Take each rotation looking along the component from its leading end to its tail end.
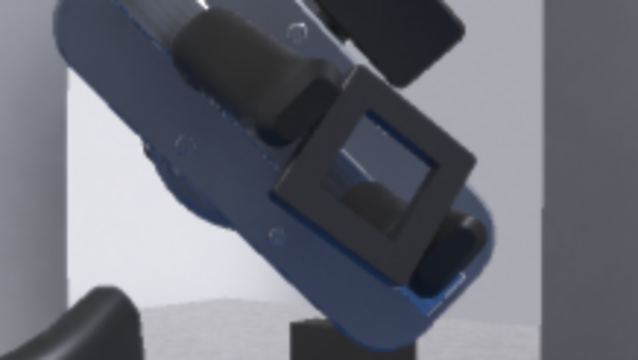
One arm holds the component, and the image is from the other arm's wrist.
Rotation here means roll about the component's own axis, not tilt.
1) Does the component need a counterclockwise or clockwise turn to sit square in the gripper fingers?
Clockwise
